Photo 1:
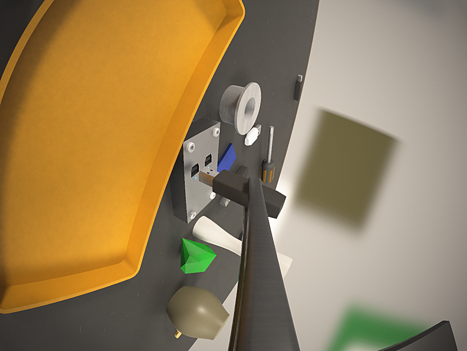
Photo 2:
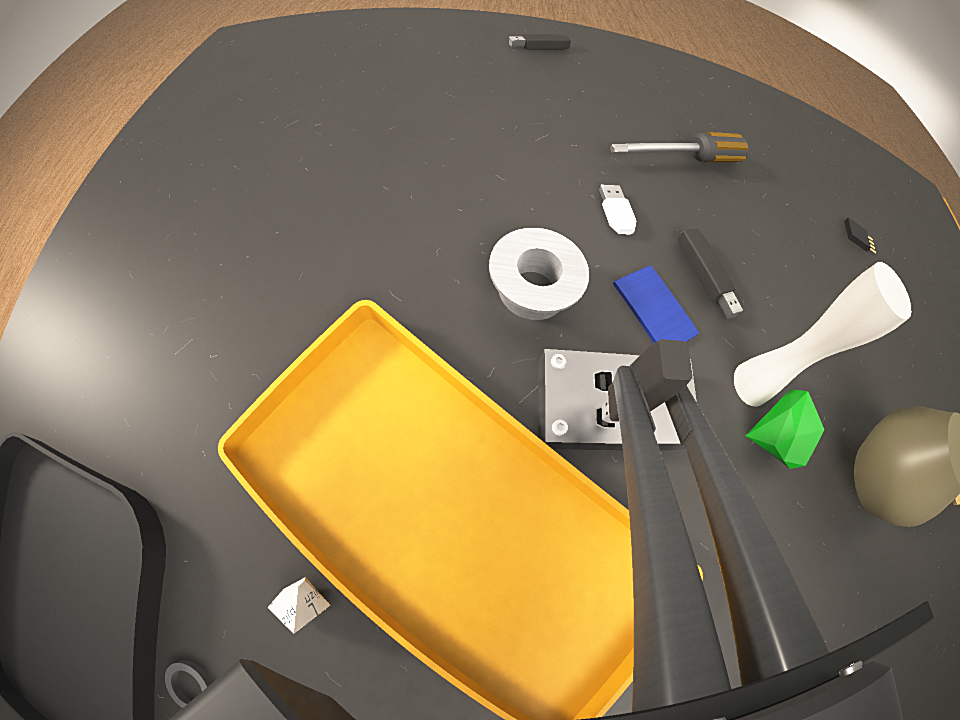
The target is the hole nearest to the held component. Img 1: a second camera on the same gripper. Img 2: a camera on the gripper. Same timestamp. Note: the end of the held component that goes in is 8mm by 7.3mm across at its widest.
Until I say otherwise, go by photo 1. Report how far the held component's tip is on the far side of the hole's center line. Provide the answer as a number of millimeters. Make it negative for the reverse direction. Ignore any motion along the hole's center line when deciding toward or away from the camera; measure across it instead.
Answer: 0.1

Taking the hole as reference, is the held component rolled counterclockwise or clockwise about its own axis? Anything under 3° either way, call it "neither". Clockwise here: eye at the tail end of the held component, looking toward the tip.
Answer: neither
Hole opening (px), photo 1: [195, 169]
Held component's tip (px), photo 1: [202, 173]
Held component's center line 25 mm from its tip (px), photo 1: [236, 188]
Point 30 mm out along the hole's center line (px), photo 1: [235, 187]
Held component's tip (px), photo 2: [610, 413]
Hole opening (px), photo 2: [605, 417]
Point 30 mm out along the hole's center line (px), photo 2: [635, 393]
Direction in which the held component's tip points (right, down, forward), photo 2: [-0.06, 0.38, 0.92]
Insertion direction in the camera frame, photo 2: [-0.06, 0.38, 0.92]
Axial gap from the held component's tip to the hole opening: 5.7 mm
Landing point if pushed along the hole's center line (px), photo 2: [605, 417]
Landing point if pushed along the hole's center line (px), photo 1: [195, 170]
